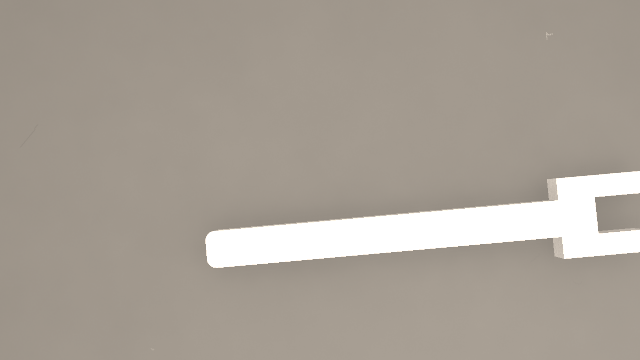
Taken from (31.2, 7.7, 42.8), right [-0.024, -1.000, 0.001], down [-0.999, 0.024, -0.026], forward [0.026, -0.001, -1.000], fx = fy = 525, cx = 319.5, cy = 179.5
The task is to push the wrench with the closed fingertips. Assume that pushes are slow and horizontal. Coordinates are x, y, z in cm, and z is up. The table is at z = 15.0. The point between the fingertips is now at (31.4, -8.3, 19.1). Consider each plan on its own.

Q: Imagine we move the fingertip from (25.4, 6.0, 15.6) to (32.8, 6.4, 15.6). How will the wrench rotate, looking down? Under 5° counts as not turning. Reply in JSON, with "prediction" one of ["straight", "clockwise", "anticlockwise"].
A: {"prediction": "clockwise"}

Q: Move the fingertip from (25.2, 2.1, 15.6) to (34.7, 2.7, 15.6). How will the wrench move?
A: It slides, and turns clockwise by about 35° (seen from above).

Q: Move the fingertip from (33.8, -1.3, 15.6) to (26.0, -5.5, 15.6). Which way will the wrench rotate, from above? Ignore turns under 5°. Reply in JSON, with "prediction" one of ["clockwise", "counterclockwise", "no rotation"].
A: {"prediction": "clockwise"}

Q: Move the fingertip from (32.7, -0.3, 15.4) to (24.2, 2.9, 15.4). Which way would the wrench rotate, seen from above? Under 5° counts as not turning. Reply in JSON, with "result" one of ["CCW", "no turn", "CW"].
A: {"result": "CW"}

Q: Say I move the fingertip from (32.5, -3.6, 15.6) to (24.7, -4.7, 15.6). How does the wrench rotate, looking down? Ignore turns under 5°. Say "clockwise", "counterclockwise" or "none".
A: clockwise

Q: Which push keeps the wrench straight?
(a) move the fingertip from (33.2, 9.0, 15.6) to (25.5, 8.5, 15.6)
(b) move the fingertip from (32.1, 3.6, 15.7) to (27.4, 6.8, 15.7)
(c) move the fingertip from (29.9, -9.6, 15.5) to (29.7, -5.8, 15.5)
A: (c)

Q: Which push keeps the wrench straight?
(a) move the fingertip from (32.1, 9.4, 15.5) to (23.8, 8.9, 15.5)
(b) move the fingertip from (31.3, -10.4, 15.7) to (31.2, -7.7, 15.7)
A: (b)
